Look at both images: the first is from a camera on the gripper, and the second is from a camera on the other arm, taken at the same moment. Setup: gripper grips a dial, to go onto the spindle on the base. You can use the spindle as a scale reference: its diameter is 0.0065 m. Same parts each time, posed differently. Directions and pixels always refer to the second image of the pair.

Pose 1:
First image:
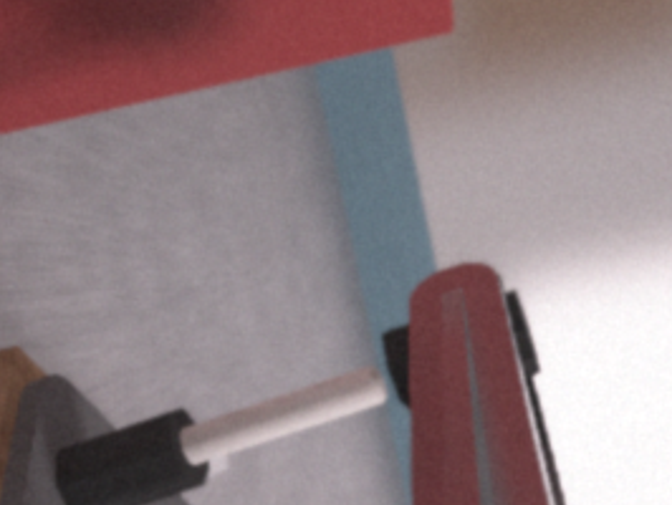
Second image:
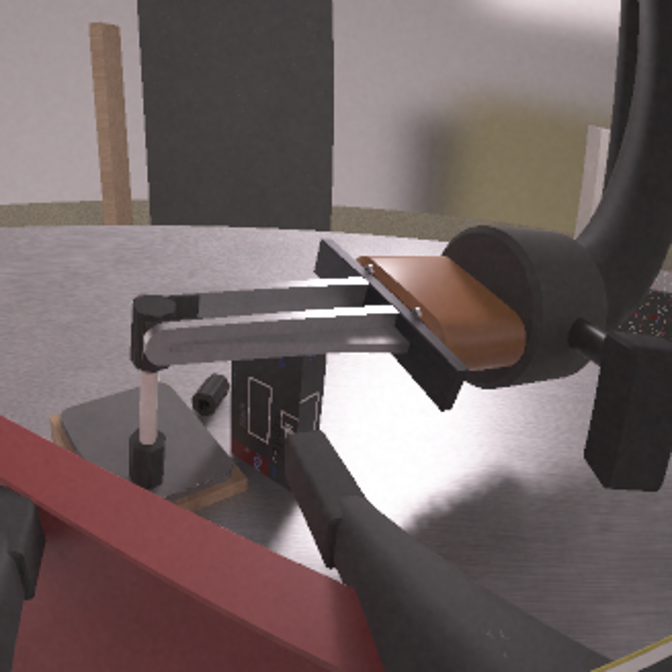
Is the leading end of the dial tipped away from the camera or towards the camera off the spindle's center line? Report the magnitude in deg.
0.6° towards

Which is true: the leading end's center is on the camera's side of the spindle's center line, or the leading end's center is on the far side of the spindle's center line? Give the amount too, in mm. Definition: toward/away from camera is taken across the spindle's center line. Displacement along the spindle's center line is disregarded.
1.1 mm to the camera's side

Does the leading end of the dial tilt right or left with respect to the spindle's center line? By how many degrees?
2.0° left
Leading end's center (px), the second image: x=150, y=360
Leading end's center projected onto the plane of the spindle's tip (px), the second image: x=150, y=368

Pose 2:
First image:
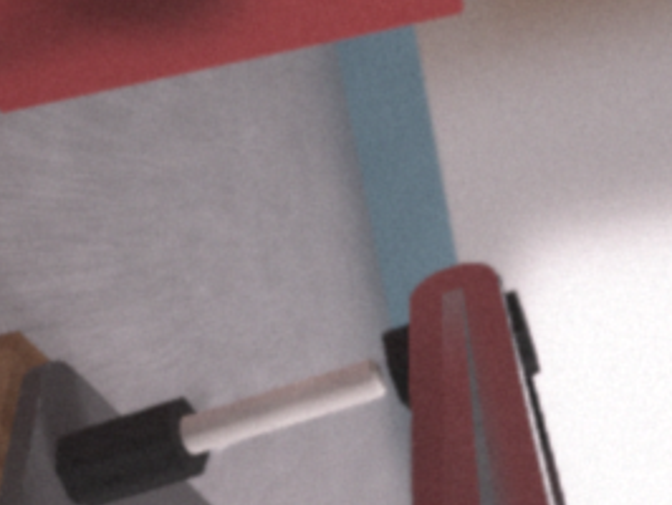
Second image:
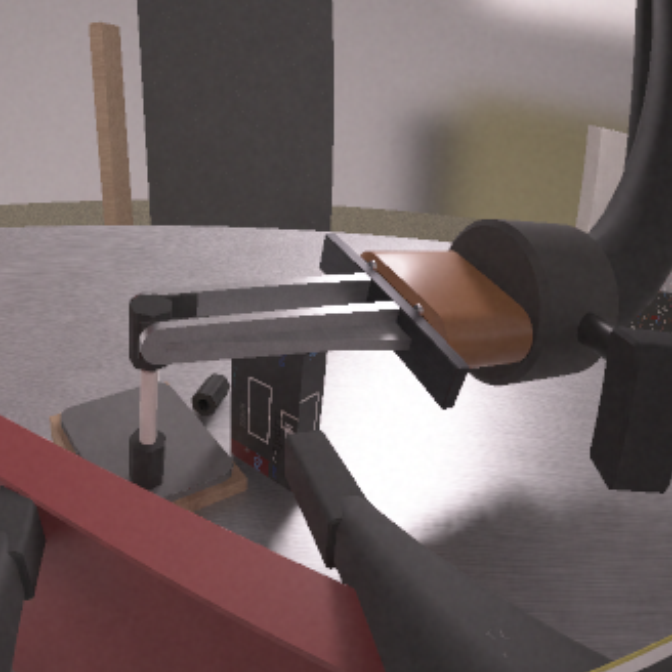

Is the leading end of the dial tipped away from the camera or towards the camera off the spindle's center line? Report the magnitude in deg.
0.0°

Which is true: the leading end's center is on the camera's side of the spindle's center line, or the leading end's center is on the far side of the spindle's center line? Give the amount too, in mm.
0.0 mm

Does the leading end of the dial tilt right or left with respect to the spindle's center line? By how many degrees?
0.0°
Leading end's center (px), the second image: x=149, y=359
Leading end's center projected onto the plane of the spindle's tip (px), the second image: x=149, y=366

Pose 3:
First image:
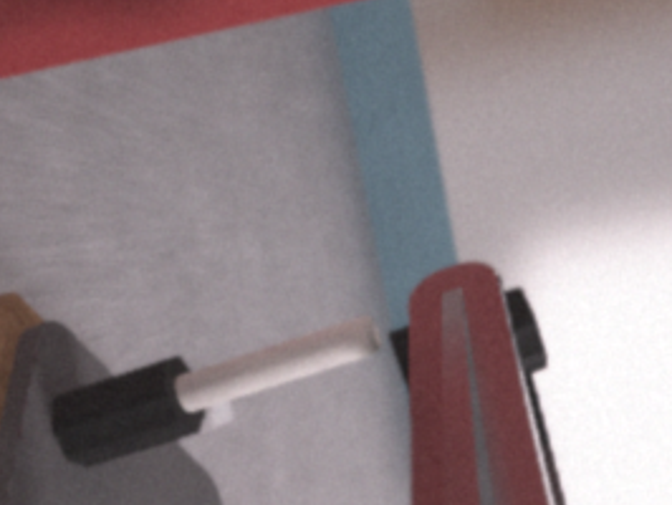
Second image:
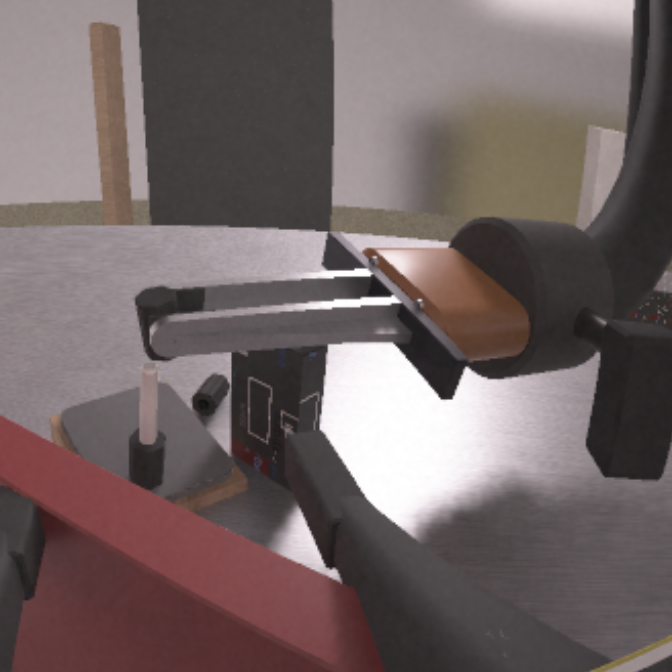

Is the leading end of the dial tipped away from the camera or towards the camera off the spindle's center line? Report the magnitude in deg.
1.6° towards

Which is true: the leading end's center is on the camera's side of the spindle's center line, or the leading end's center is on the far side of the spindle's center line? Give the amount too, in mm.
6.1 mm to the far side

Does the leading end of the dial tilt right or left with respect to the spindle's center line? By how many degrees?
10.3° right
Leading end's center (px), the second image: x=165, y=350
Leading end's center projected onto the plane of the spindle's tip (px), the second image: x=164, y=356

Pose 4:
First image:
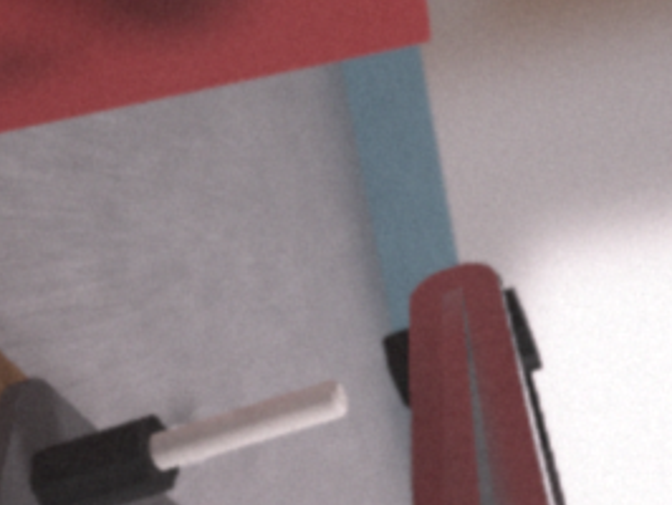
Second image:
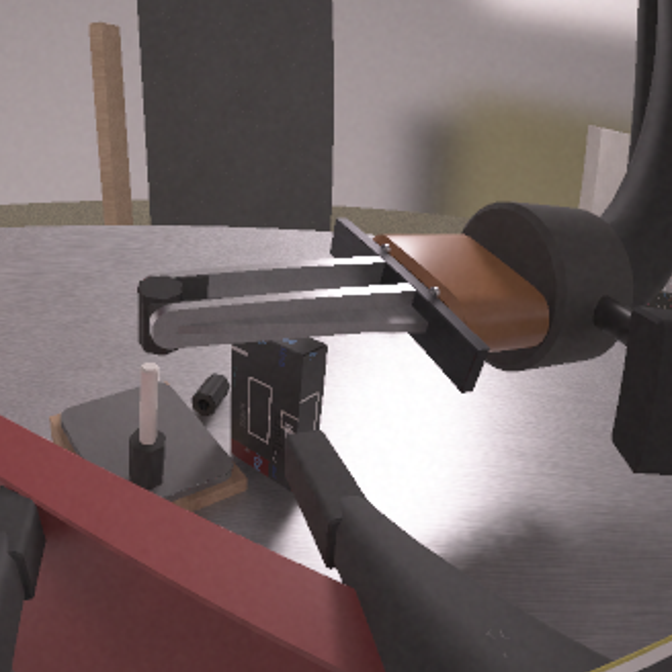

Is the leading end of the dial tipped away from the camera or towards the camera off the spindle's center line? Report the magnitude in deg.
3.4° away

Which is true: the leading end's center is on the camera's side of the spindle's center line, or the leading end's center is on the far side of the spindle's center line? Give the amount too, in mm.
2.0 mm to the camera's side

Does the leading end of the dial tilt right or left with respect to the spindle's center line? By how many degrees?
1.2° right
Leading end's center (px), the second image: x=160, y=343
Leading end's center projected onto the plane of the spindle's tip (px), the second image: x=159, y=369

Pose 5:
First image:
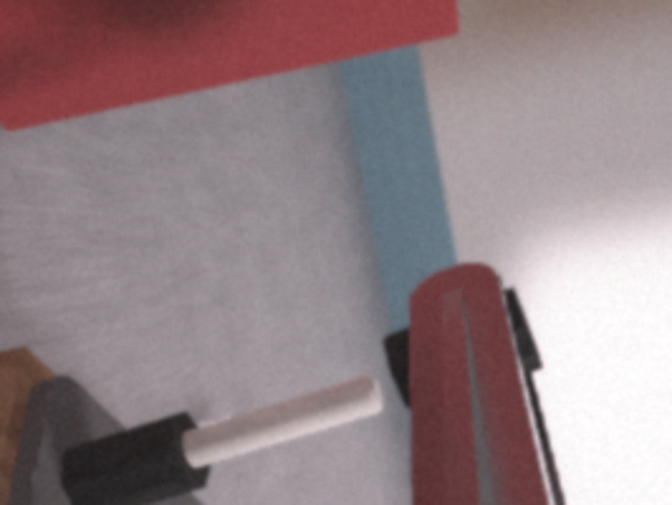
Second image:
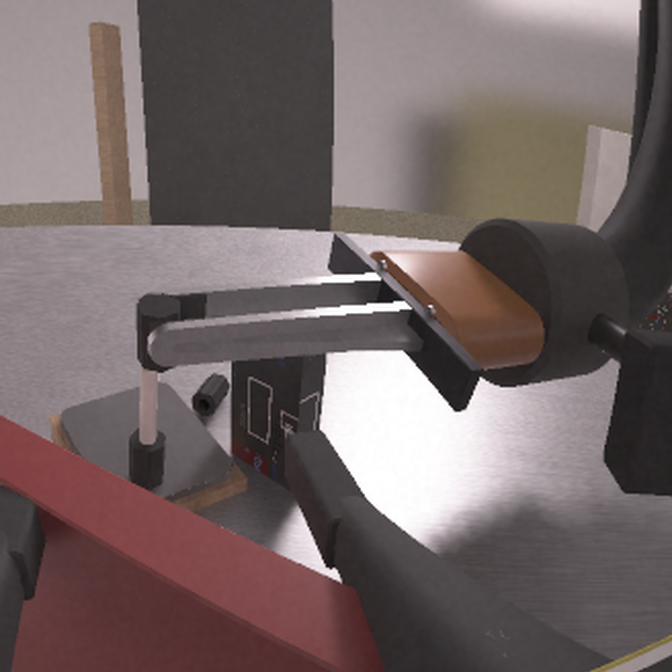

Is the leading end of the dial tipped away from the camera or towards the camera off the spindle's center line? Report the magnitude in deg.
3.0° away

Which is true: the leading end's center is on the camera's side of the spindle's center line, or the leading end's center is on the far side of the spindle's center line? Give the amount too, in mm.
3.1 mm to the camera's side

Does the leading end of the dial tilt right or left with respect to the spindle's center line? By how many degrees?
1.7° right
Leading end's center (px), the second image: x=158, y=359
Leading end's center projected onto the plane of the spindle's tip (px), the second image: x=158, y=371
